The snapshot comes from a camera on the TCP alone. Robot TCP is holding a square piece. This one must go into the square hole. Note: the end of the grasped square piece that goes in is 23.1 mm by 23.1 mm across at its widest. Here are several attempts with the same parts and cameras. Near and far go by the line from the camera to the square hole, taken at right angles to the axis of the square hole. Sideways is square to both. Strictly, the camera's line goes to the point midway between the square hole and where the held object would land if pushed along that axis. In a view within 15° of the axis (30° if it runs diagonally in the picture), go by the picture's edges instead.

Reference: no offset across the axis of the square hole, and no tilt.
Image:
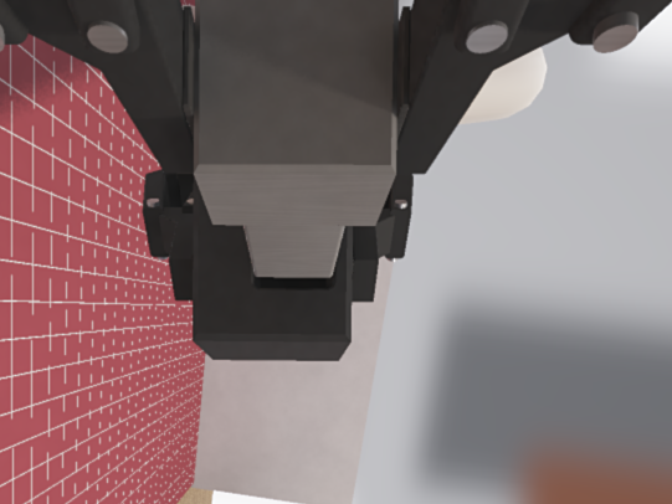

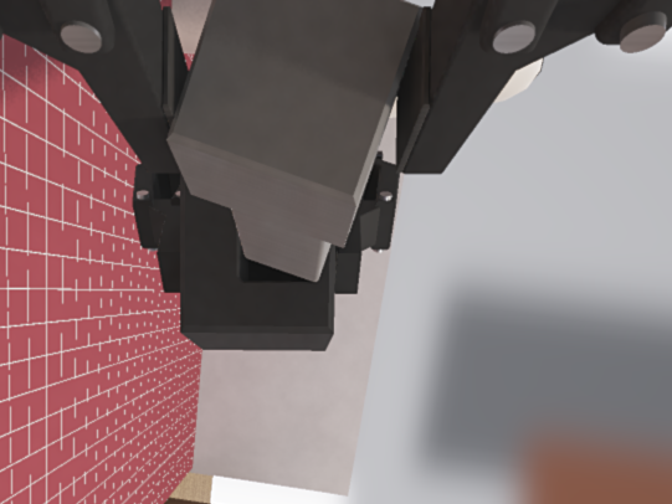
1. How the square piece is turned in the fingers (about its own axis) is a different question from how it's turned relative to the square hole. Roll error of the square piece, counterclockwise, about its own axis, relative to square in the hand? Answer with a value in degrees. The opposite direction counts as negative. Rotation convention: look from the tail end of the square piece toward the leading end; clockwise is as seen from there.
-18.7
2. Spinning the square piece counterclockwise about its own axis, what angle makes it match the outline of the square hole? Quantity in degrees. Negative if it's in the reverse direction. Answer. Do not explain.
18.7
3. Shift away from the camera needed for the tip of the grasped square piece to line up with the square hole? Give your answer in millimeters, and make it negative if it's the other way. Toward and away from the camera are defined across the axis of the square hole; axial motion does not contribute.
2
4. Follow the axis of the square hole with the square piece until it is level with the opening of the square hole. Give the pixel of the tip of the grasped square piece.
[293, 246]

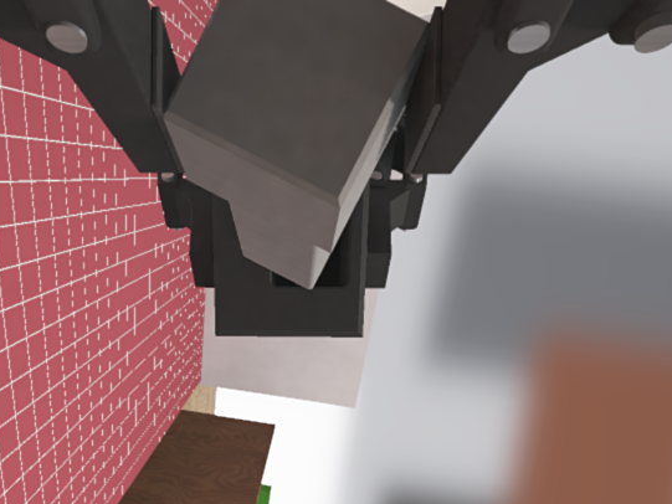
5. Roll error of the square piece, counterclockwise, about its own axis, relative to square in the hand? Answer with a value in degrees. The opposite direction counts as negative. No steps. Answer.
-26.6
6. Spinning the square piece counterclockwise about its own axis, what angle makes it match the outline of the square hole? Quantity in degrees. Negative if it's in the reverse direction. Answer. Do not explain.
26.6
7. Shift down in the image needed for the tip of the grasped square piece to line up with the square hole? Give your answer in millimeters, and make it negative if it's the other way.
0
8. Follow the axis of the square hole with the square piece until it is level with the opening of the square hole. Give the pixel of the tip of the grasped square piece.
[294, 244]

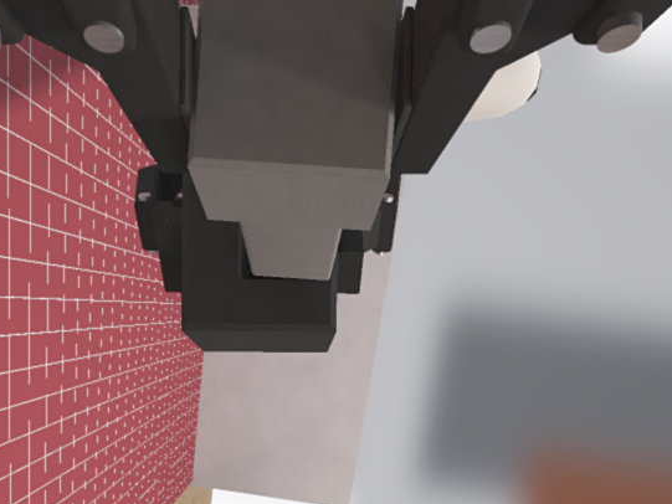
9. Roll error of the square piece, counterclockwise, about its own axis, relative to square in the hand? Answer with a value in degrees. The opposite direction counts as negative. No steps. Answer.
-3.5
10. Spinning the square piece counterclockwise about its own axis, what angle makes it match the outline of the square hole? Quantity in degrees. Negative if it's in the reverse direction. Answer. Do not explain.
3.5
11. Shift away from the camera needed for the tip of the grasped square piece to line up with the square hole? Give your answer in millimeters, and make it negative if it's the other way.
4
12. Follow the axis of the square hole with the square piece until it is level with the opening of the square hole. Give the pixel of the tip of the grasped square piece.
[293, 252]

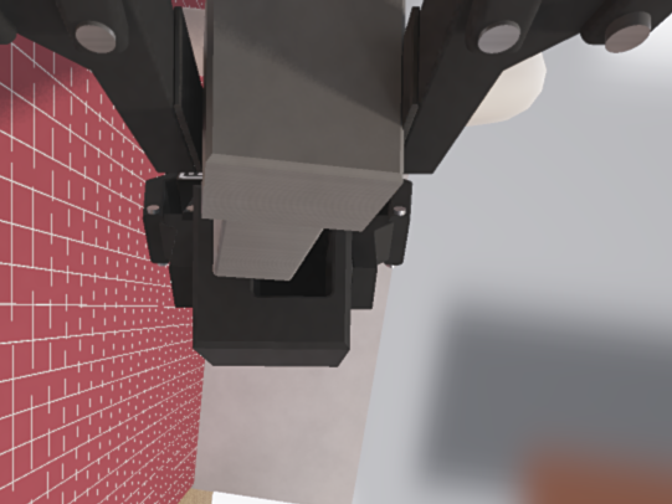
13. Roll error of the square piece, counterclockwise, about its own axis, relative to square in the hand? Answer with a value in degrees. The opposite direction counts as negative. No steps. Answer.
0.1
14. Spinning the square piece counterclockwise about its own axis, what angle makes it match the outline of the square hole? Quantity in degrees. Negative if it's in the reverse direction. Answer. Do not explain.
0.0
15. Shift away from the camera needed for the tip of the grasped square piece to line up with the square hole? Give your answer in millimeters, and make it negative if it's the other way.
-3
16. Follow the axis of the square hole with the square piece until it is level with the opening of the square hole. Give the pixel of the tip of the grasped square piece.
[254, 250]

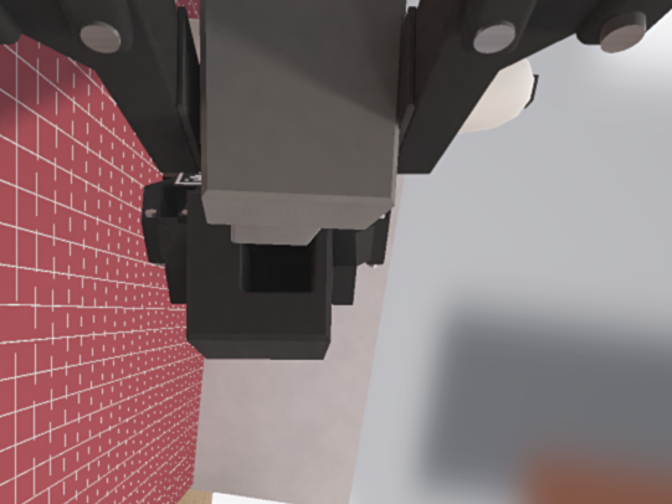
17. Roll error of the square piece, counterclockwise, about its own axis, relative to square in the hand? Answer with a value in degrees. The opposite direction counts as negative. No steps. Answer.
-0.6
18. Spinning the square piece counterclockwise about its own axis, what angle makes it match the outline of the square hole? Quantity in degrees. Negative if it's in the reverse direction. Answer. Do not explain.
0.0
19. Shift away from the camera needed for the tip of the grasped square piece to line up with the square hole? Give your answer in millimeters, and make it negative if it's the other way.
-7
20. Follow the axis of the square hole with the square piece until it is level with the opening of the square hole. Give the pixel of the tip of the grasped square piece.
[273, 234]

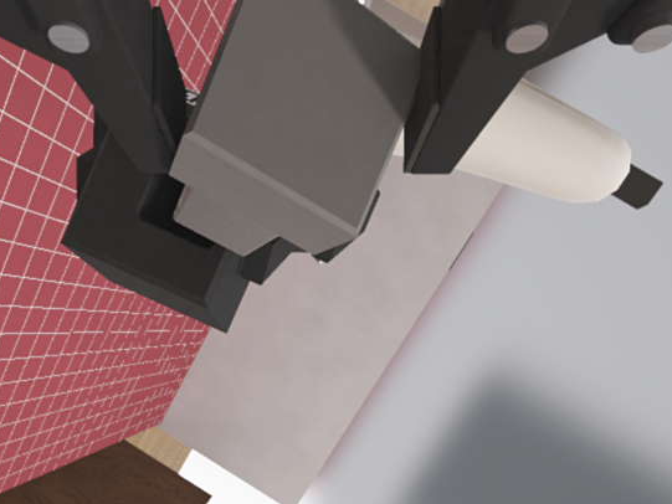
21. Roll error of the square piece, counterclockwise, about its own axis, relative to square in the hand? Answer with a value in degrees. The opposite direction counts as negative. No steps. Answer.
-23.6
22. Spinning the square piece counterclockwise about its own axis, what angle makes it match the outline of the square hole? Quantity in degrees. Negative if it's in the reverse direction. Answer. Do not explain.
-1.5
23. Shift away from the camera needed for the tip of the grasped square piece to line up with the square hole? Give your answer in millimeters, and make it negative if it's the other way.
8
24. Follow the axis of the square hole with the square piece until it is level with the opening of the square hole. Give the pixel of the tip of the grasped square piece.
[226, 210]

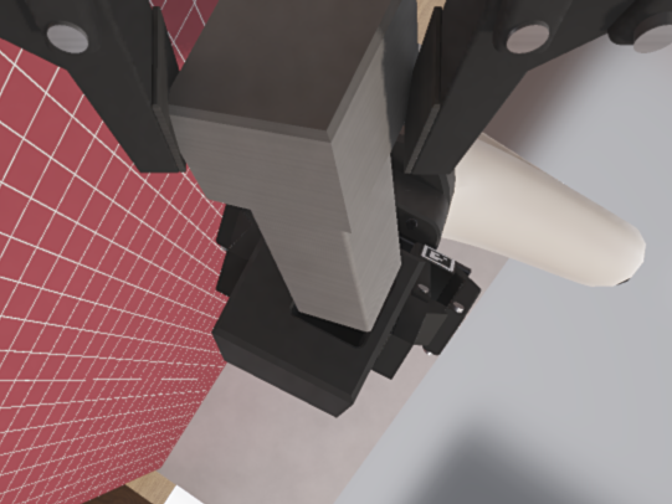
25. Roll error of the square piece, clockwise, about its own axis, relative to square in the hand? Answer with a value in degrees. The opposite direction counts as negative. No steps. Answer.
24.9
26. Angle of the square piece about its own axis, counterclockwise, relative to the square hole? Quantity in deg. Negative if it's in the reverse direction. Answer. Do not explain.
3.0
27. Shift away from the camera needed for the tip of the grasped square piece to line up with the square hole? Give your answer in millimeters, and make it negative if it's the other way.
2
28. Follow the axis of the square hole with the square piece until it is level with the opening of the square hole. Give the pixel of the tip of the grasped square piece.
[343, 301]
